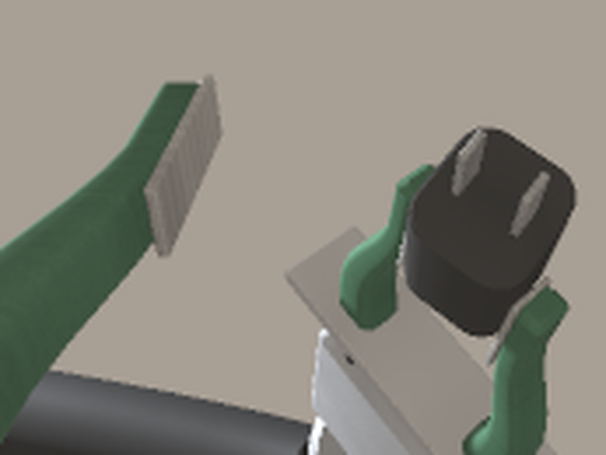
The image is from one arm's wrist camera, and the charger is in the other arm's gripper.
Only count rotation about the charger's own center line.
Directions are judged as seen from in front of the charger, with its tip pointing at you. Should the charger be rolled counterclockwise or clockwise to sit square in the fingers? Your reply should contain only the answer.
clockwise
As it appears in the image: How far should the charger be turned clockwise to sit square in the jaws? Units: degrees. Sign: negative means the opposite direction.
+12
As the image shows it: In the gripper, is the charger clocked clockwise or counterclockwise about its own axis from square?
counterclockwise
